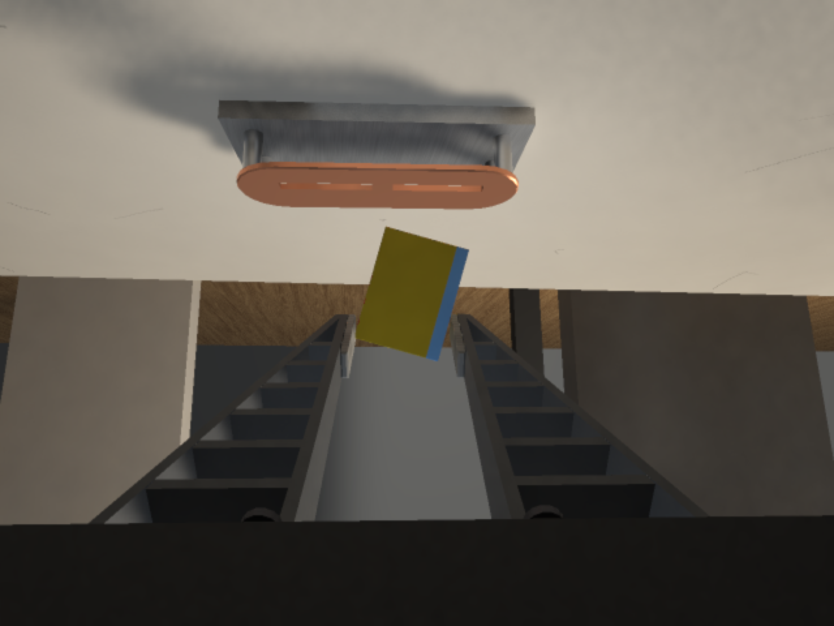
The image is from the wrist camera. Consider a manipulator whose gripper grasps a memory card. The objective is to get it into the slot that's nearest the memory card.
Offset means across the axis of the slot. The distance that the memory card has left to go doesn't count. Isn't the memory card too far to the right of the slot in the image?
No

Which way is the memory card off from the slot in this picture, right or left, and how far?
Left, 3.3 mm

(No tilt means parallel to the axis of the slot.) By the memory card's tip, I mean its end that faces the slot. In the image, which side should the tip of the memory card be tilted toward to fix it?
Left

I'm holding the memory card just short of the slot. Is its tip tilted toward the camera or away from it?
Toward the camera.

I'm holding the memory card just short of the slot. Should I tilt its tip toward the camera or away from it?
Away from the camera.
